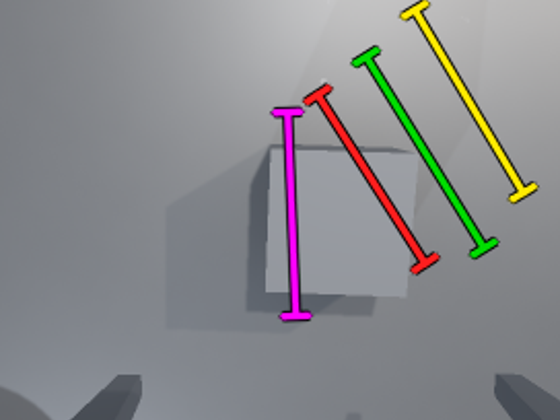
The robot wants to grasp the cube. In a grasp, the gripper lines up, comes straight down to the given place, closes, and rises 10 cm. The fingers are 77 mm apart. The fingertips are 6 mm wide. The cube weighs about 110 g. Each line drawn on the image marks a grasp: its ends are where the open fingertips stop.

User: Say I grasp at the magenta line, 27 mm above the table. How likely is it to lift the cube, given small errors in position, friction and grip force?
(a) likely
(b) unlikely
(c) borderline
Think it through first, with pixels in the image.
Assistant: Open fingertips: (287, 112) and (295, 316)
Way in: clear.
The fingers overlap it by 23 mm from their tips.
Width at the pads: 49 mm
Once gripped, the pads press on it head-on.
Weight: about 110 g
Center of mass: (333, 214), 16 mm horizontally from the middle of where it's gripped
The pads can hold that.
Answer: a
